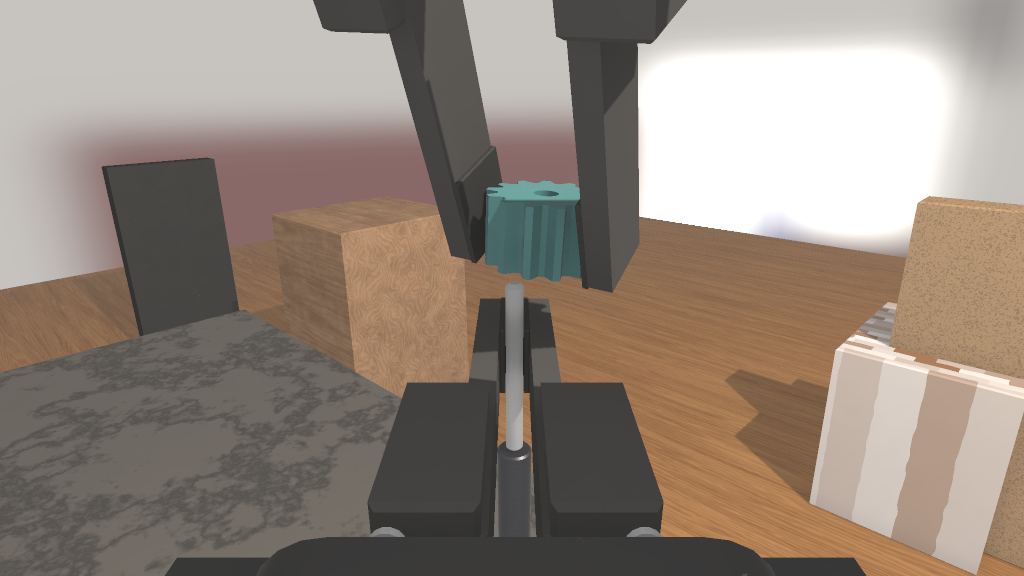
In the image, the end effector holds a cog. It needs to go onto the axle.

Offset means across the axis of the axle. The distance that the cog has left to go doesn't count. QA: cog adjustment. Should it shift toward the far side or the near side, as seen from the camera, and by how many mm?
Far side, 9 mm

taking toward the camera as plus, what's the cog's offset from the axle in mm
+9 mm

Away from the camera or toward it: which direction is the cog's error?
Toward the camera.

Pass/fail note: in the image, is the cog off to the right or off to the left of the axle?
Off to the right

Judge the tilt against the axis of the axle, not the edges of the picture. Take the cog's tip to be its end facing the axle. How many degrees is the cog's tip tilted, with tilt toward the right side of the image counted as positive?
-2°
